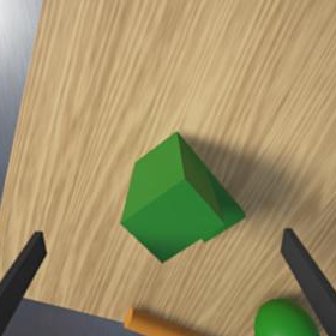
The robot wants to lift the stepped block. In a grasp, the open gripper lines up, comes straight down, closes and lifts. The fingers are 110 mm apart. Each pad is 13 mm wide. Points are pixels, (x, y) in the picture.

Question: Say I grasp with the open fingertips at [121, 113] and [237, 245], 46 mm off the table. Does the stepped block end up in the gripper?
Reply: Yes.
